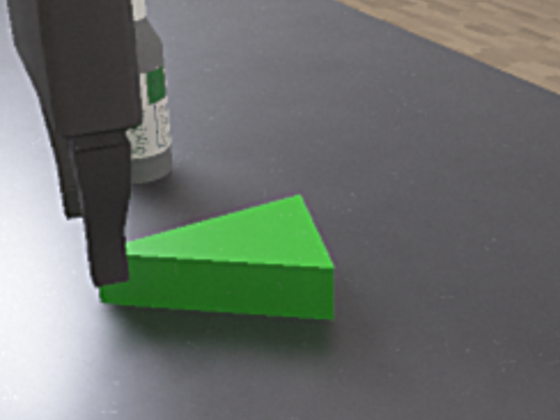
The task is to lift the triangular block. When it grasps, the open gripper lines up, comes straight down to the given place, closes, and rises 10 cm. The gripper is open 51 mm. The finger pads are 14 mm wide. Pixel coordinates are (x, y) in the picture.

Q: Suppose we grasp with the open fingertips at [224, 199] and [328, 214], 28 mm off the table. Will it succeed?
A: No
